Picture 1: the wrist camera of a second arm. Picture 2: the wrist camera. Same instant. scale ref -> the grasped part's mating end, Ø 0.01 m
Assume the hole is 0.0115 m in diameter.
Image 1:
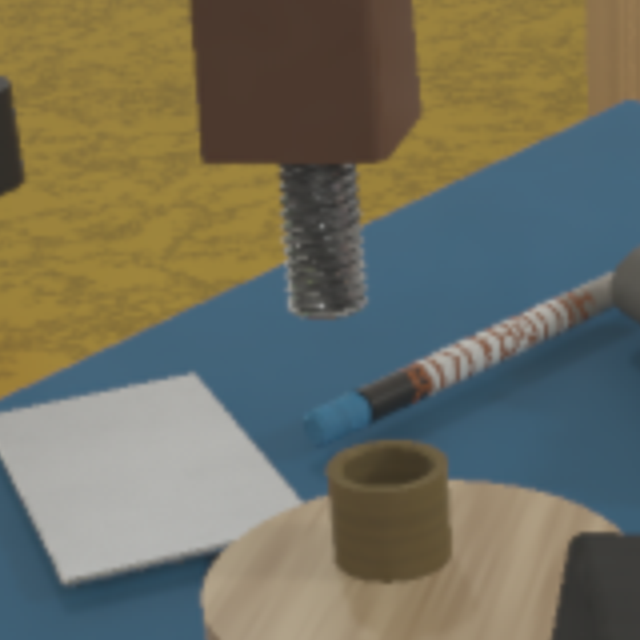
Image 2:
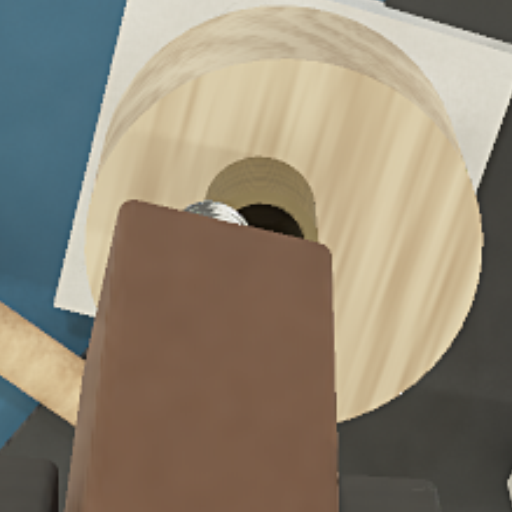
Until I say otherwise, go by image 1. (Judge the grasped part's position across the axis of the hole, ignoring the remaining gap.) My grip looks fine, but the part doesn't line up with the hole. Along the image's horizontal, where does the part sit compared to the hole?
To the left of it.
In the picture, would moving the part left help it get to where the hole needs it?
No
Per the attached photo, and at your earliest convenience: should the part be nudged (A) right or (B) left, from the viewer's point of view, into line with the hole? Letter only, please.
A
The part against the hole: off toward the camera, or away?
away
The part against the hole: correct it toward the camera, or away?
toward the camera
